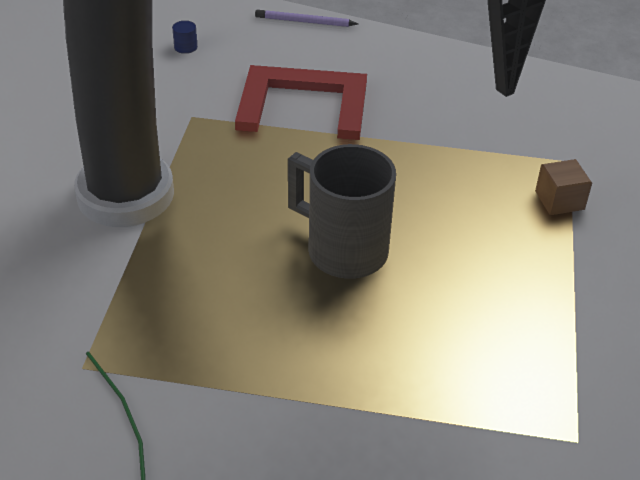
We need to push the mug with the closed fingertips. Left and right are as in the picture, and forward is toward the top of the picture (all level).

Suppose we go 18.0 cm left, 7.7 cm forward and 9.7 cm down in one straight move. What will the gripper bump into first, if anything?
Nothing
